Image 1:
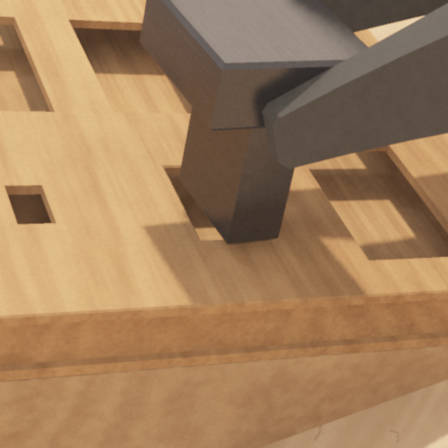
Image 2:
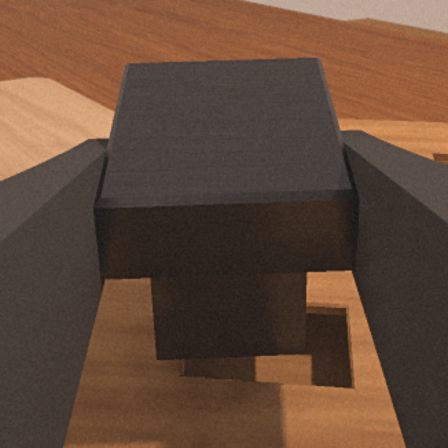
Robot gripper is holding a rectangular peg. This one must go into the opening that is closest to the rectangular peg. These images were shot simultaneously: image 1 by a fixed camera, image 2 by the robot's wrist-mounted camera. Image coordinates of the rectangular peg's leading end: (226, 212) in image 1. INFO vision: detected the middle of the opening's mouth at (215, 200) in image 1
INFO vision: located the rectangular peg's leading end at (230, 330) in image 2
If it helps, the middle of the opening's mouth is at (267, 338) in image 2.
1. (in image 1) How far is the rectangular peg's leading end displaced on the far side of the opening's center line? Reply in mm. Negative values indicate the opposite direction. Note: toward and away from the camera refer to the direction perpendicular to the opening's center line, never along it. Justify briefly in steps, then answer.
Image 1: leading end at (226, 212), opening at (215, 200)
Image 2: leading end at (230, 330), opening at (267, 338)
Let g be the gap along the axis, d the offset away from image 1's camera, and s the offset to the right in image 1
s ≈ 3.0 mm
In image 1 it looks -2.1 mm out along the axis: 0.85 g + 0.52 d = -2.1
In image 2 it looks -7.3 mm across the axis (right is positive): 0.9 d - 0.44 s = -7.3
Solving: g = 1.6 mm, d = -6.6 mm
=> -6.6
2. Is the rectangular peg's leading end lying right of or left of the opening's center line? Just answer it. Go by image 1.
right
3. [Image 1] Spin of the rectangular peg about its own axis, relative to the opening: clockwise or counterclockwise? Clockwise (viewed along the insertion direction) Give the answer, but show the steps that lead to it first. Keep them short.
Across its leading end, its midline runs from (205, 214) to (246, 210)
Matched to the opening, that would run from (204, 212) to (247, 211)
So it's rolled about 7° counterclockwise
=> counterclockwise
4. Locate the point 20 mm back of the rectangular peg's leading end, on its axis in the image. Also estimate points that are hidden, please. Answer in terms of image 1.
(242, 137)
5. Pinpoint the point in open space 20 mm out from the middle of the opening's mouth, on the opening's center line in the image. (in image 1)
(230, 127)
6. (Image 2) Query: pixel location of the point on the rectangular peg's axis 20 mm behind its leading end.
(228, 250)
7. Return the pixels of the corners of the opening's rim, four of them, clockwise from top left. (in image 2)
(194, 296), (346, 306), (352, 386), (181, 374)
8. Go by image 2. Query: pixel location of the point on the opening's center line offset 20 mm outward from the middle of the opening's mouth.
(267, 258)
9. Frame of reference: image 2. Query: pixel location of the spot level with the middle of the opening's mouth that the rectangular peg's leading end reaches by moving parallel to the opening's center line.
(230, 336)
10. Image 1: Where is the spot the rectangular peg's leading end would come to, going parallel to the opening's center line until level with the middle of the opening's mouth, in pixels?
(225, 217)
